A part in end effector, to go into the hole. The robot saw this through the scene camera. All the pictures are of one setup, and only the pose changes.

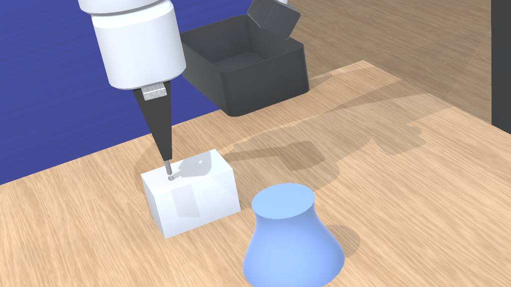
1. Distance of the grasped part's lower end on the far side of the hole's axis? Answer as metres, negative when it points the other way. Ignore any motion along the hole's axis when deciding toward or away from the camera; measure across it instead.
0.0000
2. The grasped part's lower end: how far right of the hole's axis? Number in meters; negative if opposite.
-0.0001
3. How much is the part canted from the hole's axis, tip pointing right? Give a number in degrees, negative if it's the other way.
0.0
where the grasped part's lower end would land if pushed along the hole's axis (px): (170, 178)

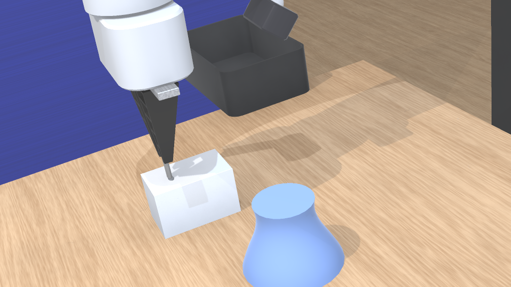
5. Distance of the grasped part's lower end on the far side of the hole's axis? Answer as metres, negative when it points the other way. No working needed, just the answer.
+0.0020
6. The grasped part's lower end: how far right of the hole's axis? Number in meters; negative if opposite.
-0.0008
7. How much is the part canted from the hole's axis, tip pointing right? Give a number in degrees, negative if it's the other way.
+1.1
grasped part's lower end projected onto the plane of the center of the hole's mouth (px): (169, 177)

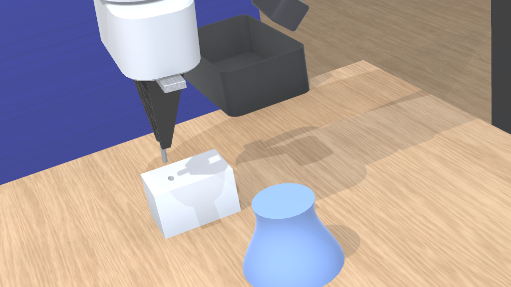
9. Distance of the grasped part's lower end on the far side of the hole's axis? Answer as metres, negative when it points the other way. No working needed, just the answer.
-0.0002
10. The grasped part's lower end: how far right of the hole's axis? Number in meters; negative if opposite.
-0.0014
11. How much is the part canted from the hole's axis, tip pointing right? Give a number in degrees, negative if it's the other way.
-4.4
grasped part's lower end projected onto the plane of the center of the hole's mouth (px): (169, 178)

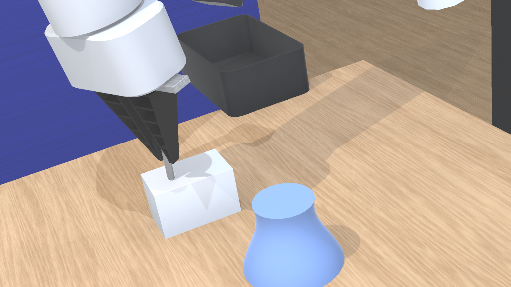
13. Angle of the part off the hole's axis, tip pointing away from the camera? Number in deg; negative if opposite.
-0.8
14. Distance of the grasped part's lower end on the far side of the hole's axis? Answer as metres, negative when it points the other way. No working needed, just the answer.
-0.0014
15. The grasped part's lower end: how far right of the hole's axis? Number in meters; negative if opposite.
+0.0001
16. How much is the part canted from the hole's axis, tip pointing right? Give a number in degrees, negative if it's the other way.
-1.5
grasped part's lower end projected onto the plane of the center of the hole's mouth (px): (171, 179)
